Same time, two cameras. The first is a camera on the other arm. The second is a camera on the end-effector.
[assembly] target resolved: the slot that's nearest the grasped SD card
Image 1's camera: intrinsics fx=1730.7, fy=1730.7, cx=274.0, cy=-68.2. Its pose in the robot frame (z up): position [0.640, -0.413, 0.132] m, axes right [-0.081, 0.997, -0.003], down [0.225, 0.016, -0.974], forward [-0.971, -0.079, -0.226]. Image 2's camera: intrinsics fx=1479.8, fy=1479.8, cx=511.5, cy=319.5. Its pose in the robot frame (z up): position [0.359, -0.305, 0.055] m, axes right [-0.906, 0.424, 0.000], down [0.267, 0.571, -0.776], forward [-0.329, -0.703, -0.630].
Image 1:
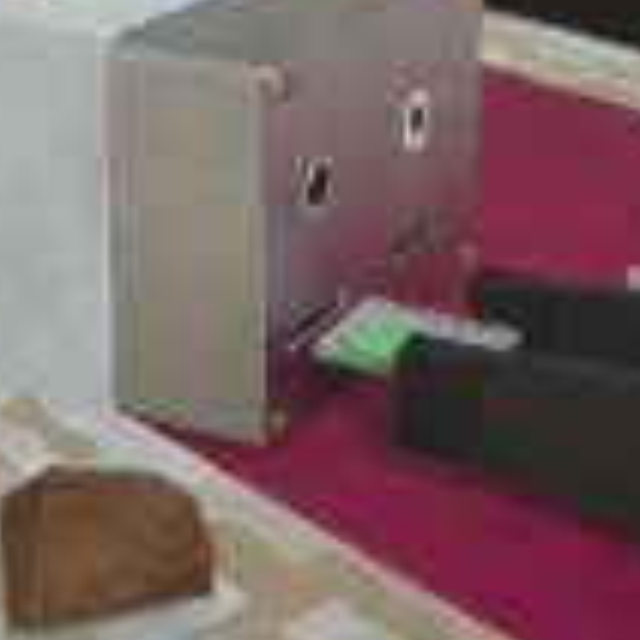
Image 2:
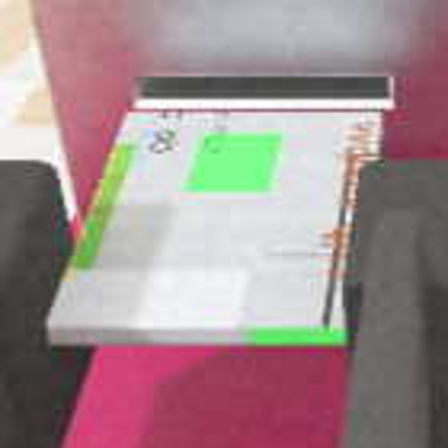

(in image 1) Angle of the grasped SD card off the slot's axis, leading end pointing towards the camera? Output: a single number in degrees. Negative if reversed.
0.0
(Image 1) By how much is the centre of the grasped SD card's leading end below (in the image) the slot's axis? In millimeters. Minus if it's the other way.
0.2
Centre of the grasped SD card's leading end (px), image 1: (341, 324)
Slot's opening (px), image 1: (318, 317)
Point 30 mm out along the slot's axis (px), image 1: (459, 352)
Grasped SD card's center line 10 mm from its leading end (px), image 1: (387, 336)
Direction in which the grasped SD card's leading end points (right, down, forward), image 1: [-0.87, -0.11, 0.48]
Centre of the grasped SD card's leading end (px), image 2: (255, 121)
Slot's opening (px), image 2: (262, 91)
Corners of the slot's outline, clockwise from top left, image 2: (133, 78), (388, 78), (389, 103), (138, 103)
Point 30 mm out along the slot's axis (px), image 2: (214, 278)
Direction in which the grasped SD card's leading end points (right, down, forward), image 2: [0.00, -0.63, 0.78]
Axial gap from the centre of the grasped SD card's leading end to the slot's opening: 5.1 mm
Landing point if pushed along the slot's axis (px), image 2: (262, 93)
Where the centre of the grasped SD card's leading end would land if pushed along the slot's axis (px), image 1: (318, 319)
